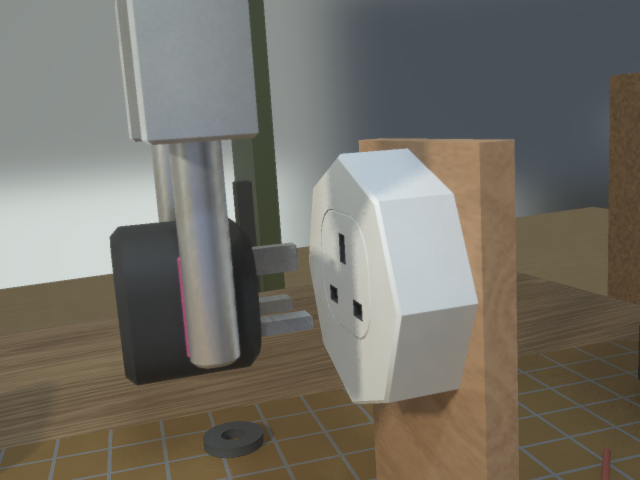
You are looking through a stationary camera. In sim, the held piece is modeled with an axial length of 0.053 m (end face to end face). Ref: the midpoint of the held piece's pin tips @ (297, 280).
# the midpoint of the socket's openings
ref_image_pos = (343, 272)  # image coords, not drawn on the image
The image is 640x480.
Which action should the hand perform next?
It's lined up and straight, so push it straight in.
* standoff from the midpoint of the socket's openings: 15 mm
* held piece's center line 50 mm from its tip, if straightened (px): (128, 302)
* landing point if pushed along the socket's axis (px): (343, 273)
